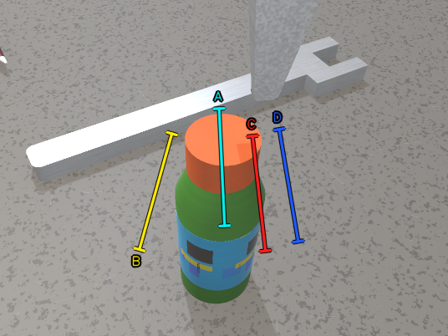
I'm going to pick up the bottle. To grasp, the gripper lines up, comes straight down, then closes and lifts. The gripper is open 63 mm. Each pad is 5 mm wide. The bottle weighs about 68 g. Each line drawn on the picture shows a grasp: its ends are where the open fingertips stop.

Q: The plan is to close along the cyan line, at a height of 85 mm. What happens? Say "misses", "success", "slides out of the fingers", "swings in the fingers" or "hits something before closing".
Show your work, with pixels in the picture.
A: Open fingertips: (219, 108) and (224, 225)
Way in: clear.
The fingers overlap it by 10 mm from their tips.
Width at the pads: 27 mm
Once gripped, the pads press on it head-on.
Weight: about 68 g
Center of mass: (218, 225), 0 mm horizontally from the middle of where it's gripped
The pads can hold that.
Answer: success
